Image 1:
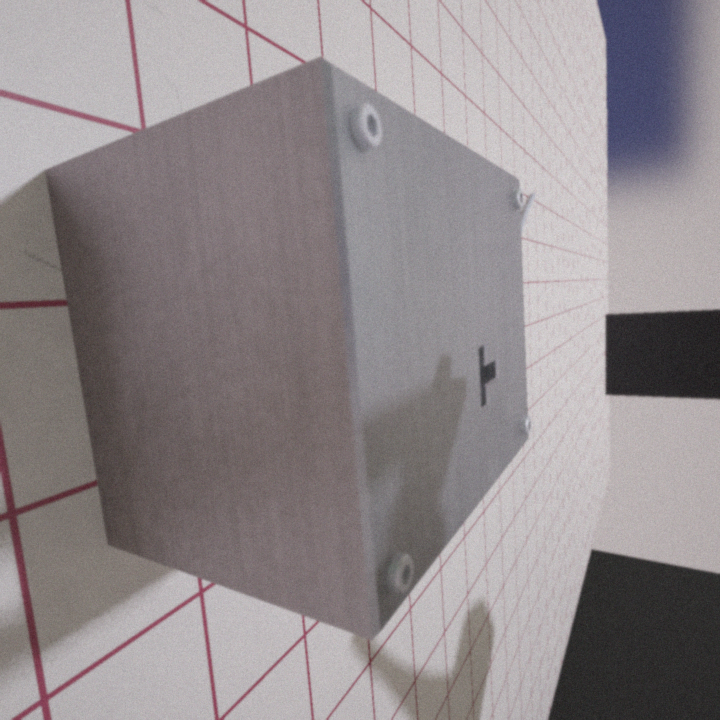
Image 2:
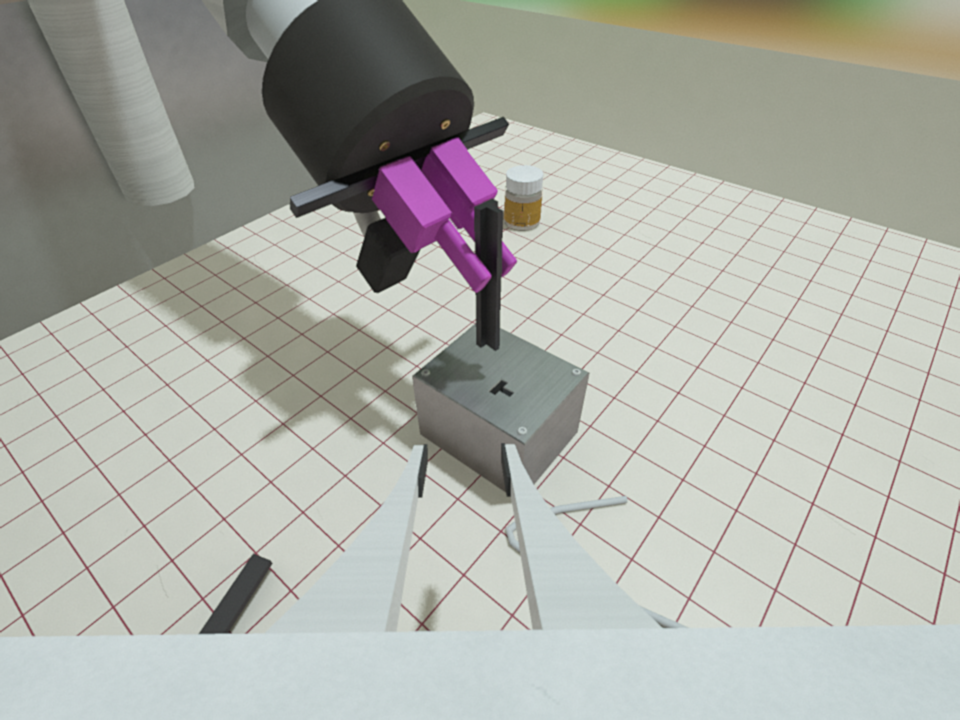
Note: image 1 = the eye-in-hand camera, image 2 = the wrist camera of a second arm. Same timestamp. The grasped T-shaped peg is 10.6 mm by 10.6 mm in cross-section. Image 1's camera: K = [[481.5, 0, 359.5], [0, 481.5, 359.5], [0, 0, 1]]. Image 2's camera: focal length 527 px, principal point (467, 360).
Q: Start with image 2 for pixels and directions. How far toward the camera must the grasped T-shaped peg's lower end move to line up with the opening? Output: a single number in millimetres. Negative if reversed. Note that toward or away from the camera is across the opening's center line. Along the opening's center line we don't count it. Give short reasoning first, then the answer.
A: Image 2: tip at (490, 344), opening at (503, 389)
Image 1: tip at (608, 354), opening at (489, 373)
Let g be the gap along the axis, d the offset away from image 2's camera, and s the offset to the right in image 2
s ≈ -7.4 mm
In image 2 it looks 23.0 mm out along the axis: 0.67 g + 0.74 d + 0.01 s = 23.0
In image 1 it looks 15.9 mm out along the axis: 0.96 g - 0.21 d + 0.2 s = 15.9
Solving: g = 20.8 mm, d = 12.3 mm
=> 12.3
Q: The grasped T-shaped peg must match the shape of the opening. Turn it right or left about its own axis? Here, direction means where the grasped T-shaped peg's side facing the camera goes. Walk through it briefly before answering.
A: Across its tip, its midline runs from (482, 349) to (497, 340)
Matched to the opening, that would run from (484, 350) to (496, 339)
So it's rolled about 9° left
=> right
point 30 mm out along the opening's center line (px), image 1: (683, 377)
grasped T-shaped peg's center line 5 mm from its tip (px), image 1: (650, 354)
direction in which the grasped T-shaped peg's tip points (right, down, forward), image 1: [-0.85, 0.00, 0.53]
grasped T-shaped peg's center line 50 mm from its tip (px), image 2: (491, 264)
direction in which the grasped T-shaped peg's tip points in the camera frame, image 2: [0.02, 0.71, 0.70]
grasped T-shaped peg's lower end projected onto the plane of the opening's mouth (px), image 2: (490, 372)
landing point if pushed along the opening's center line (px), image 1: (463, 355)
